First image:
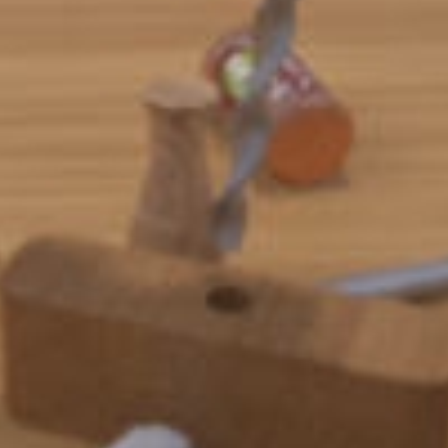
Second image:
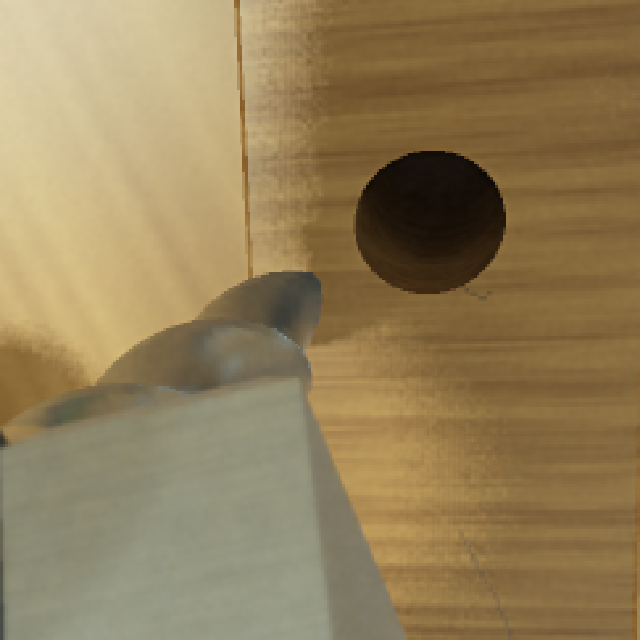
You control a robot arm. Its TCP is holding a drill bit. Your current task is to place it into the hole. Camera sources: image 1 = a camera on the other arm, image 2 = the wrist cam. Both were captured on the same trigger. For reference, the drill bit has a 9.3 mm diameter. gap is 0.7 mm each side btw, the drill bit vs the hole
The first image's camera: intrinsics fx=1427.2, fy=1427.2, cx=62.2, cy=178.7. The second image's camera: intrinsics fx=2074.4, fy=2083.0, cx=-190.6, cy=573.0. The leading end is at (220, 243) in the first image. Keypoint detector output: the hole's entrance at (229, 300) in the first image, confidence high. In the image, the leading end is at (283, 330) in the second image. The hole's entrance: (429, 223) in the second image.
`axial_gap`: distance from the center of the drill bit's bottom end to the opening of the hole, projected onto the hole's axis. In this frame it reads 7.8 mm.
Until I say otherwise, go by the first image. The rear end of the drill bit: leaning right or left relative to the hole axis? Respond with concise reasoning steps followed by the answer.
Leading end at (220, 243)
50 mm back along its center line: (270, 37)
If it were straight, that would be at (230, 36)
The difference has a component of 39.5 px right
At about 4.86 px/mm, that's 39.5 / 4.86 = 8.1 mm
Its rear end leans asin(8.1 / 50) = 9° that way, so its leading end points left
Answer: Right

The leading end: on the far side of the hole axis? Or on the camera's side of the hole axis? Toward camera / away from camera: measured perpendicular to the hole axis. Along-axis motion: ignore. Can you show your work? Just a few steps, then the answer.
The first image: leading end at (220, 243), hole at (229, 300)
The second image: leading end at (283, 330), hole at (429, 223)
Let g be the gap along the axis, d the offset away from the first image's camera, and s the offset to the right in the first image
s ≈ -2.7 mm
In the first image it looks 12.5 mm out along the axis: 0.84 g + 0.55 d = 12.5
In the second image it looks -8.7 mm across the axis (right is positive): -0.9 d - 0.44 s = -8.7
Solving: g = 7.7 mm, d = 11.0 mm
Answer: Far side

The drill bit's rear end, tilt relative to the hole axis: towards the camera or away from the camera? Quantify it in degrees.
Away, 3°
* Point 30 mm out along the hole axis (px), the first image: (236, 180)
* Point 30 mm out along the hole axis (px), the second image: (406, 344)
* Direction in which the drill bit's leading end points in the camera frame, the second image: [0.40, -0.25, 0.88]
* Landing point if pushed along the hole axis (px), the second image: (294, 300)
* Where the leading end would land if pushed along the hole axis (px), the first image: (219, 272)

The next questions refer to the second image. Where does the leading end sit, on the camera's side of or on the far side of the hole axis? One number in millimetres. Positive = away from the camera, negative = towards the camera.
8.1

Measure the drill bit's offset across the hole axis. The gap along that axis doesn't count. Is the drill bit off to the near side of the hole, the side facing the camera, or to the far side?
far
